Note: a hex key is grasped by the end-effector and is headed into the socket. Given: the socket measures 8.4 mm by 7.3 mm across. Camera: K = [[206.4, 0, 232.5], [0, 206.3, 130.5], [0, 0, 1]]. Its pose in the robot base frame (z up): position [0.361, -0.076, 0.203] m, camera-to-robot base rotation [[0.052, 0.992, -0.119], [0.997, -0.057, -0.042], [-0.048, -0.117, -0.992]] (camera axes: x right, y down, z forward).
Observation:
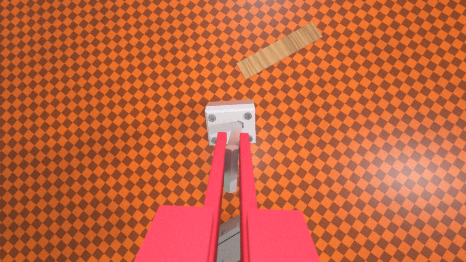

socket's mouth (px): (238, 125)
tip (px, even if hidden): (237, 126)
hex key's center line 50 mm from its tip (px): (232, 149)
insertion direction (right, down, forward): [0.02, -0.42, 0.91]
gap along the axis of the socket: 3.0 mm
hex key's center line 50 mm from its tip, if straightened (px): (238, 162)
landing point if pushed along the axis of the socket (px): (237, 124)

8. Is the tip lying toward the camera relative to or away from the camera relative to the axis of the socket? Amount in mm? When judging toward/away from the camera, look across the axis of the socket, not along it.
toward, 0.6 mm

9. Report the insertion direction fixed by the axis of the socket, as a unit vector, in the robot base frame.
[-0.53, 0.00, -0.85]

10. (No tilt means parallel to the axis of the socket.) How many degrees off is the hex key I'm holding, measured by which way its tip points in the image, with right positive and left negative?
3°

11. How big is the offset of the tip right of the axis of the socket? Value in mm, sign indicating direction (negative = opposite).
-0.9

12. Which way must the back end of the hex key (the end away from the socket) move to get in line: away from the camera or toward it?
Away from the camera

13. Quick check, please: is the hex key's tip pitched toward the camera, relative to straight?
No

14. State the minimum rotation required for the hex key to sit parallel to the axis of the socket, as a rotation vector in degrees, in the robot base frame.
[-2, 9, 1]

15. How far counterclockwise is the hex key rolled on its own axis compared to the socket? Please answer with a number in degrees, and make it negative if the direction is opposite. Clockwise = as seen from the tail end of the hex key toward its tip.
-6
